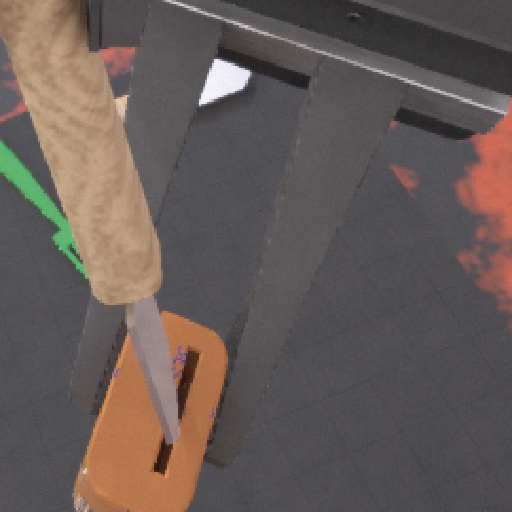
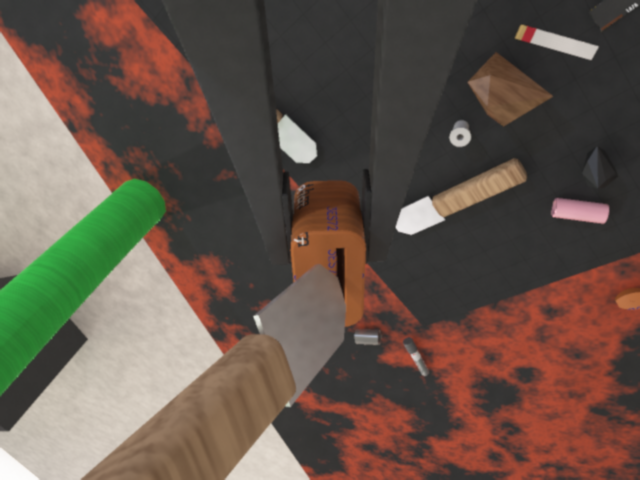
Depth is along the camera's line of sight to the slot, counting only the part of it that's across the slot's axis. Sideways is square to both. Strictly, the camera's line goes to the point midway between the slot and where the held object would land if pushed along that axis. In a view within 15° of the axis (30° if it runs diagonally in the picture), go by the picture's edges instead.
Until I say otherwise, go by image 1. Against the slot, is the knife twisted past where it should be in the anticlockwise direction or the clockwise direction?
anticlockwise
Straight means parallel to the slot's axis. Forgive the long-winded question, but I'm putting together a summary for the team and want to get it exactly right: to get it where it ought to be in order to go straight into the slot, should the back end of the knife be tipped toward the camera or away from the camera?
Toward
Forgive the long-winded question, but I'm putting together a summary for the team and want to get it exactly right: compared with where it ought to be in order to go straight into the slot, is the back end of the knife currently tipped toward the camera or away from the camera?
Away
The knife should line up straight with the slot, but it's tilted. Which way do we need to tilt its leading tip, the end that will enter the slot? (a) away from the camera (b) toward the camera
a
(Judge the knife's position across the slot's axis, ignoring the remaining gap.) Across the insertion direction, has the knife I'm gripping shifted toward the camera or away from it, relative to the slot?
It has shifted toward the camera.
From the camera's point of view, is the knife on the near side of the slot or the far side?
The near side.
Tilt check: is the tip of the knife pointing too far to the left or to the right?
right
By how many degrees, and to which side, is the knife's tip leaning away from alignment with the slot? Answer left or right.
30 degrees, right
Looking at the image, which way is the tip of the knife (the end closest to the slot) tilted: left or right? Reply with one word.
right
